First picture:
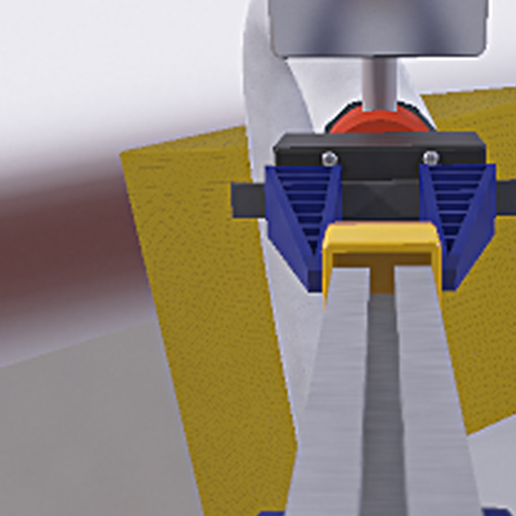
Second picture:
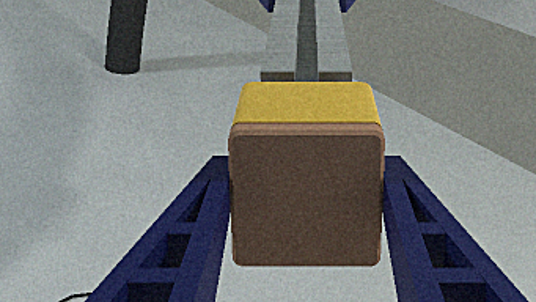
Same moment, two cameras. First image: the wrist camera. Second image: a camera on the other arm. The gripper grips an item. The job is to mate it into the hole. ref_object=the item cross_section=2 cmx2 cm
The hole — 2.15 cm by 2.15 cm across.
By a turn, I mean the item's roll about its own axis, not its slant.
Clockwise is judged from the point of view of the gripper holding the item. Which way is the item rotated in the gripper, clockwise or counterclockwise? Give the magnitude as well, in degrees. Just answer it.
0°
